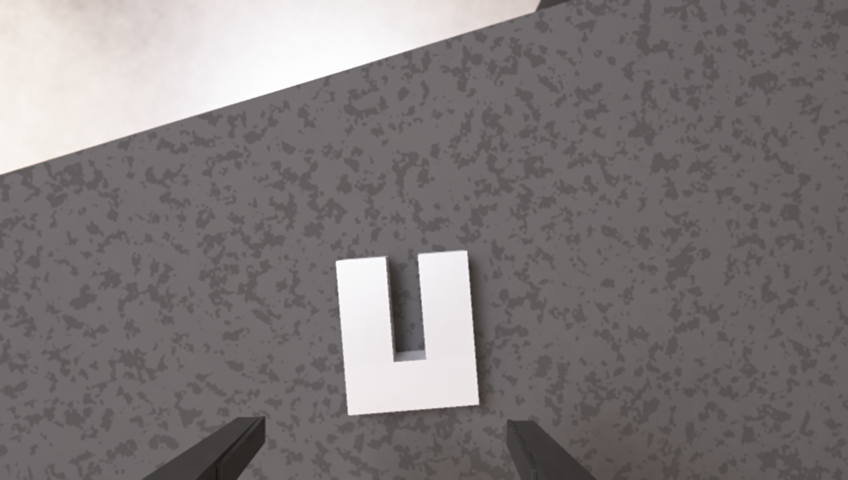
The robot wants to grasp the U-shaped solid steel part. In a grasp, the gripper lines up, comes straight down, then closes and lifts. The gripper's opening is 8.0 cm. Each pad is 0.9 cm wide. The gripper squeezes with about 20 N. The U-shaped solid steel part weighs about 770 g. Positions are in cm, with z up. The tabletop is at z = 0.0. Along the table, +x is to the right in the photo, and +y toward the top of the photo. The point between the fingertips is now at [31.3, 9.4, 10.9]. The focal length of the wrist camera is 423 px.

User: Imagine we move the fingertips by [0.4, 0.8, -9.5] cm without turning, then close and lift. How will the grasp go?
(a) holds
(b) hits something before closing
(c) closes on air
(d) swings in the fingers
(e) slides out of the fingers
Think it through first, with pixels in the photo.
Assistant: Open fingertips: [335, 338] and [478, 340]
Their height above the table: 1.4 cm
Way in: clear.
The fingers overlap it by 0.6 cm from their tips.
Width at the pads: 7.1 cm
Once gripped, the pads press on it about 5° from head-on.
Weight: about 770 g
Center of mass: [408, 333], 0.2 cm horizontally from the middle of where it's gripped
The pads can hold that.
Answer: a
